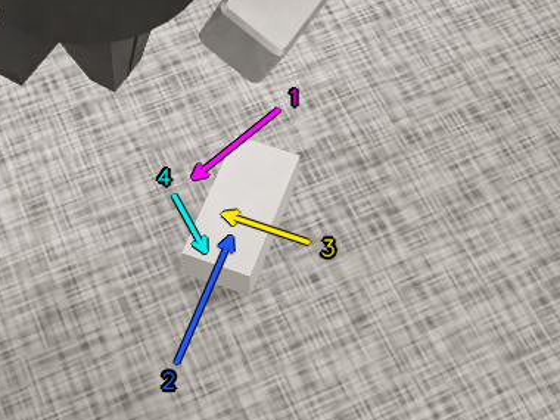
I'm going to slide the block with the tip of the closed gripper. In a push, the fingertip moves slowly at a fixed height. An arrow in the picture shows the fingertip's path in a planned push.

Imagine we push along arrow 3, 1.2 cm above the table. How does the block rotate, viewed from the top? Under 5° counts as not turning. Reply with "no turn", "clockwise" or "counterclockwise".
clockwise
